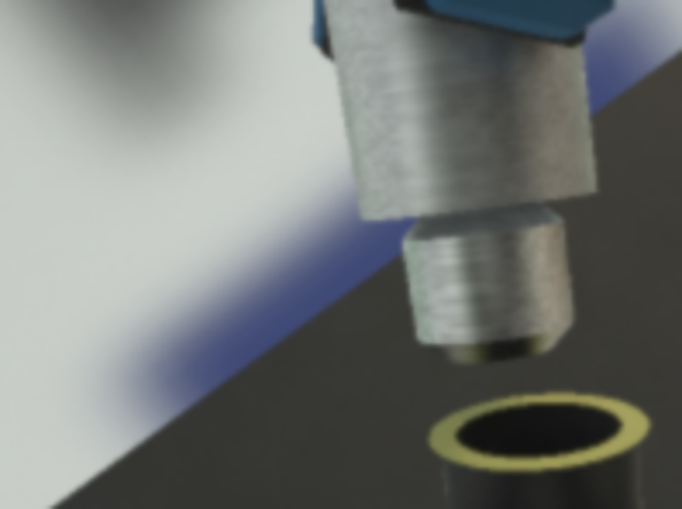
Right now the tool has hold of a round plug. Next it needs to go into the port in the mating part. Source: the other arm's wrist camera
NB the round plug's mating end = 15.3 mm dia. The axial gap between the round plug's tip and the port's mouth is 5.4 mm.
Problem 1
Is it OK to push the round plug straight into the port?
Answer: No. Tilt the round plug's back end 3° right and 5° closer to the camera, pivoting on its leading end. Move the round plug 3 mm right and 8 mm closer to the camera. Then push it straight in.
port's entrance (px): [539, 428]
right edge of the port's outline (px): [622, 422]
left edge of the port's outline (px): [455, 435]
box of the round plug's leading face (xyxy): [445, 340, 553, 363]
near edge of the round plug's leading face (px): [499, 361]
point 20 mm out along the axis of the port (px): [522, 207]
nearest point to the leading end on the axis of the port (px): [534, 372]
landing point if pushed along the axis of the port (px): [504, 403]
